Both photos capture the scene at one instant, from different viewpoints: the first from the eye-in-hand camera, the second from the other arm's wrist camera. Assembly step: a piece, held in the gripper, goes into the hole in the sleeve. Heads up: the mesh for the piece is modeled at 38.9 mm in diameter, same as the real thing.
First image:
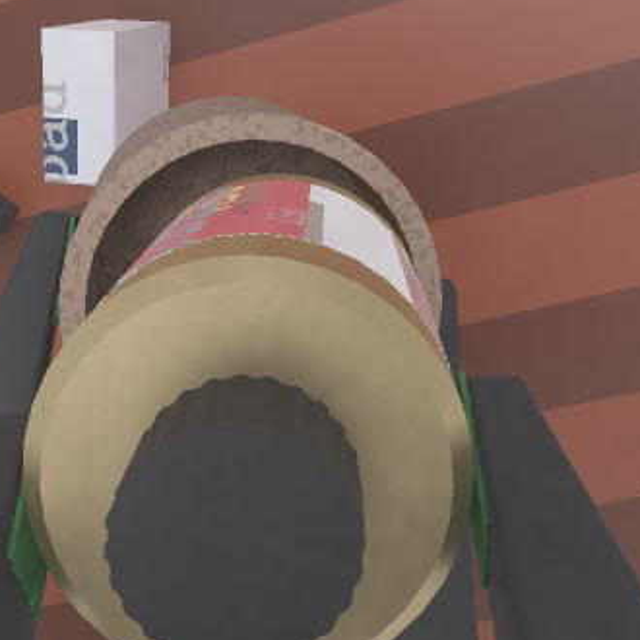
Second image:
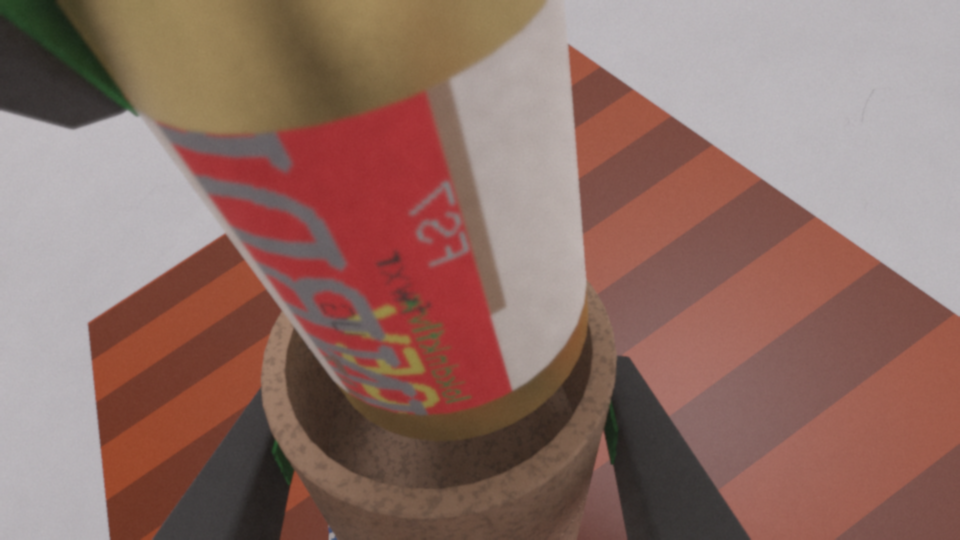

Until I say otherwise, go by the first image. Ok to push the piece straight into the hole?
Not yet. Tilt the piece's rear end 9 degrees right, pivoting on its leading end. Move the piece 3.3 mm left. Then slide it straight in.
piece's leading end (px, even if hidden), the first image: (280, 310)
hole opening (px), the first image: (255, 305)
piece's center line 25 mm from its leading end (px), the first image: (270, 359)
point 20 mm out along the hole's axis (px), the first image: (268, 341)
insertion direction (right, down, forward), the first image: [-0.15, -0.13, 0.98]
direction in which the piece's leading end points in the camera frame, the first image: [0.00, -0.14, 0.99]
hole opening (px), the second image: (439, 339)
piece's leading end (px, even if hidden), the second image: (459, 325)
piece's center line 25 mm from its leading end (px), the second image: (416, 207)
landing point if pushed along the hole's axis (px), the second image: (460, 335)
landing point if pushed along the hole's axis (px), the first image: (278, 306)

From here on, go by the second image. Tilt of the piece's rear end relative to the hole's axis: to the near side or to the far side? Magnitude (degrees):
1 degree to the near side
